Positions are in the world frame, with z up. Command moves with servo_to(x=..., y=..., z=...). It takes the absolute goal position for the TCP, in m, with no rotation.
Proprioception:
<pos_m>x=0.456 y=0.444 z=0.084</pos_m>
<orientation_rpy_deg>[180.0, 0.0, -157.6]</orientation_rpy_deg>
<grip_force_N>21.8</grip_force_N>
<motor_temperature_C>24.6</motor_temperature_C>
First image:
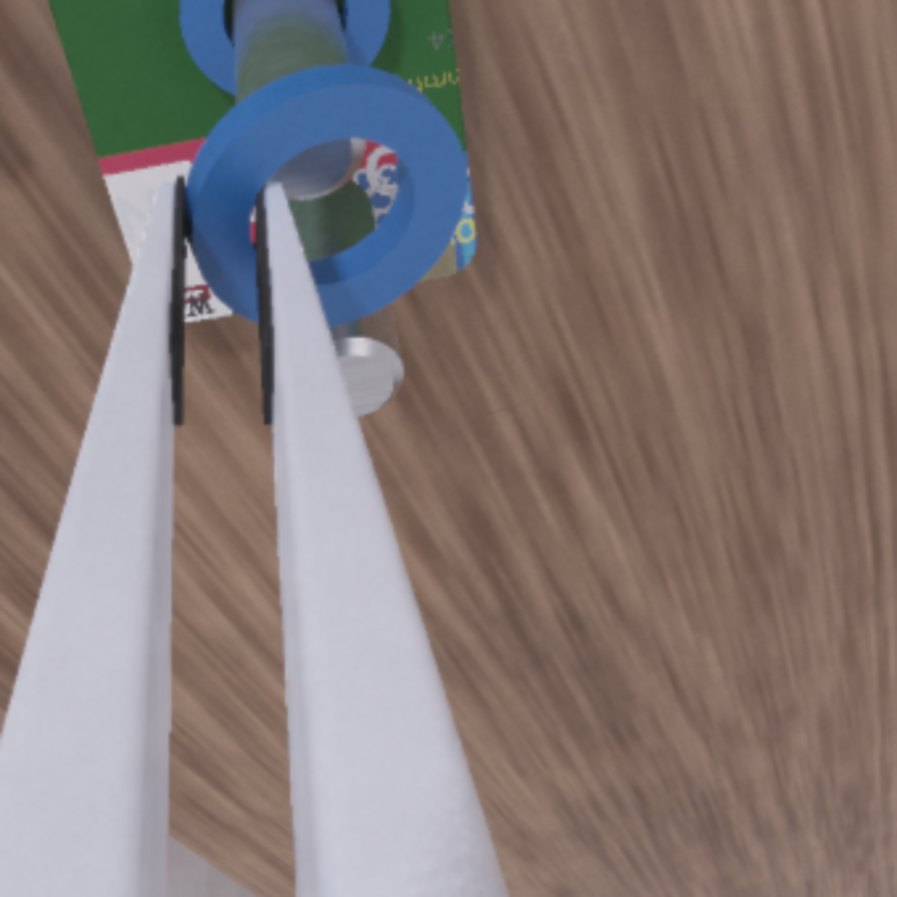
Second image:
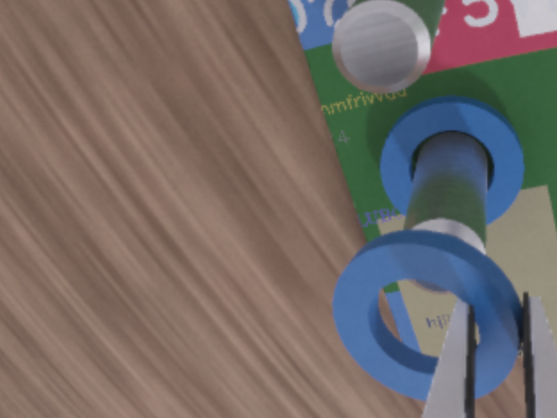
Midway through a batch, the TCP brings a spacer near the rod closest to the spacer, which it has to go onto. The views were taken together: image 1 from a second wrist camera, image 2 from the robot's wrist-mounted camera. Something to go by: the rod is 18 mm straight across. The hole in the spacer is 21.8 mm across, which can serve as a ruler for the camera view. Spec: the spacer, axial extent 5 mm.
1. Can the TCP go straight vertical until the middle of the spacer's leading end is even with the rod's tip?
servo_to(x=0.456, y=0.444, z=0.071)

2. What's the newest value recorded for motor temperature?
24.6 C
